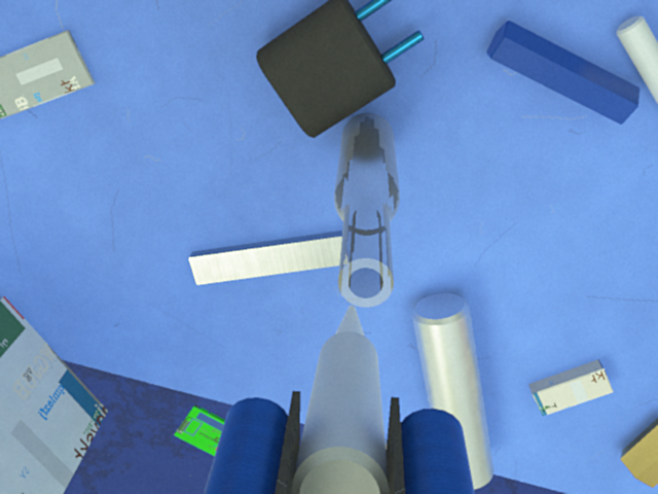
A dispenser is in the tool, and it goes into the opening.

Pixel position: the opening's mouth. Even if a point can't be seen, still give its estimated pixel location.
(365, 283)
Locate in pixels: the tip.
(351, 308)
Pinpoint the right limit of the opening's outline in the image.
(383, 283)
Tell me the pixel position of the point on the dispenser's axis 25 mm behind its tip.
(350, 334)
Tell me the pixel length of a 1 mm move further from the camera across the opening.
3.4
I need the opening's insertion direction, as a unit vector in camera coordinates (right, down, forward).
[0.06, -0.43, 0.90]
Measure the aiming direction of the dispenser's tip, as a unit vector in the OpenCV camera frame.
[0.05, -0.13, 0.99]
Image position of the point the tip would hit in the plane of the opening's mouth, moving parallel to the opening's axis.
(352, 288)
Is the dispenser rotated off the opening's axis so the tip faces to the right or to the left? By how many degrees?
0 degrees
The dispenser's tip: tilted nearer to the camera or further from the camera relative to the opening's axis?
further
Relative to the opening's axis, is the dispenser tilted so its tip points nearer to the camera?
no
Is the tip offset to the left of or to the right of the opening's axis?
left
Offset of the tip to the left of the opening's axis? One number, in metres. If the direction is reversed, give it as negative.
0.0033
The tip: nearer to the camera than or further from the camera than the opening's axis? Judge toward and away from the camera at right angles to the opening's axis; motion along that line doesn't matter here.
further
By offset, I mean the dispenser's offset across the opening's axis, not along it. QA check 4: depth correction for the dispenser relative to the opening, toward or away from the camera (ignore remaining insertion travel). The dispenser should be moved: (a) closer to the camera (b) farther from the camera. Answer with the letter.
a
